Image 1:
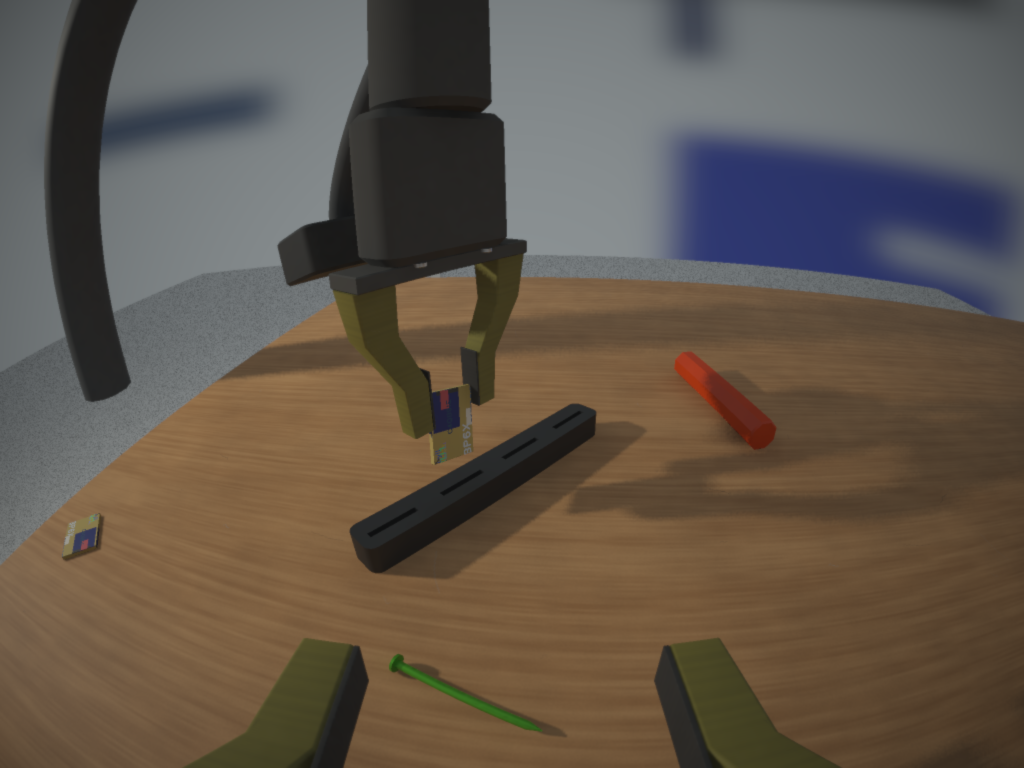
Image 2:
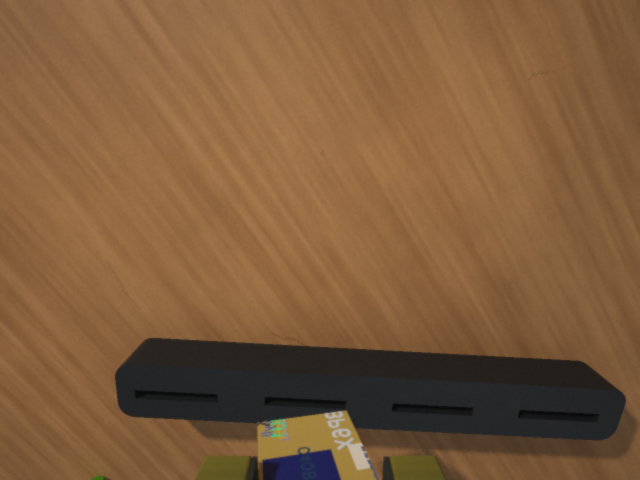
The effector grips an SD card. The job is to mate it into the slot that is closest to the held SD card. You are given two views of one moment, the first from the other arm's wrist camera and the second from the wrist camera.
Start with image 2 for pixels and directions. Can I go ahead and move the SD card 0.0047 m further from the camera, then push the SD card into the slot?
No. Tilt the SD card's rear end 11 degrees to the left and 11 degrees further from the camera, pivoting on its leading end. Turn it 3 degrees clockwise, as seen from its rear end. Then make that move, and push it straight in.
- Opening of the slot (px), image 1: (462, 482)
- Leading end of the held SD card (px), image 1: (453, 457)
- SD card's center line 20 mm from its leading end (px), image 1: (450, 414)
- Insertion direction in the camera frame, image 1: [0.03, 0.90, 0.43]
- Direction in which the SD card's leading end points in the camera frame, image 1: [0.03, 0.98, 0.18]
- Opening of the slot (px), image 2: (305, 403)
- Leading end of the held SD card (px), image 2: (302, 419)
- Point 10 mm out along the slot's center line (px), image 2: (303, 429)
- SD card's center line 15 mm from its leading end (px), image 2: (312, 459)
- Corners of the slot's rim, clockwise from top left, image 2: (264, 396), (346, 401), (345, 409), (264, 405)
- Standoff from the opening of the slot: 0.0117 m
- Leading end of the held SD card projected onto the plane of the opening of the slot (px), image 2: (304, 389)
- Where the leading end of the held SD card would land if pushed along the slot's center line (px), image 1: (455, 478)
